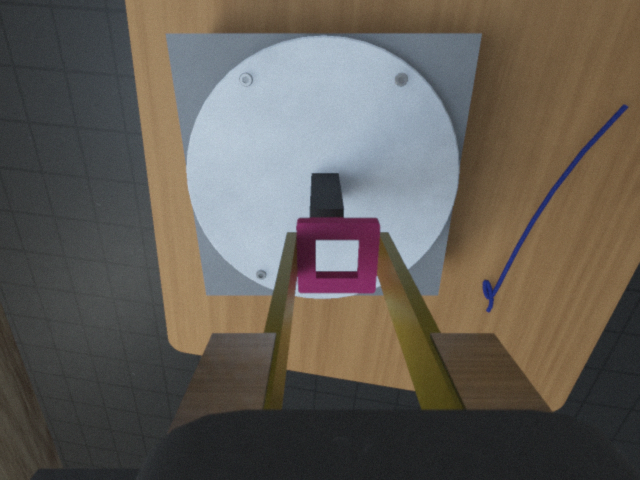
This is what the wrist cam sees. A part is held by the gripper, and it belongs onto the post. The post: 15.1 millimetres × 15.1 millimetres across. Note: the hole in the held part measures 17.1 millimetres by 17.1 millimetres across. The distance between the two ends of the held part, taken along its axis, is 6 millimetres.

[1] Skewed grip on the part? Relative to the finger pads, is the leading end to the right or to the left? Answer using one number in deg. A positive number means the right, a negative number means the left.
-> 0
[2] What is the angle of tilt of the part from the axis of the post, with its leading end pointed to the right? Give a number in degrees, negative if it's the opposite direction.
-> 0
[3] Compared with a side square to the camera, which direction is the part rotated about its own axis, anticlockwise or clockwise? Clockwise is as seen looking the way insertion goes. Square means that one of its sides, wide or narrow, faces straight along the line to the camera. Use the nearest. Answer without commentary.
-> Clockwise
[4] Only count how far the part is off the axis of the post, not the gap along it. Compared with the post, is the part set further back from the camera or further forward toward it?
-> Further back
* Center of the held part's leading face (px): (336, 253)
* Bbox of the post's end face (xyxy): [309, 208, 344, 239]
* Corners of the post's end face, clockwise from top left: (309, 208), (344, 208), (343, 239), (309, 239)
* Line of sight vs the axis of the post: 25°
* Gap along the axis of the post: 18 mm
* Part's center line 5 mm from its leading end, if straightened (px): (337, 259)
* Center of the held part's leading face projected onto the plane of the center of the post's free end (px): (335, 233)
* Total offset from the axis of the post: 6 mm
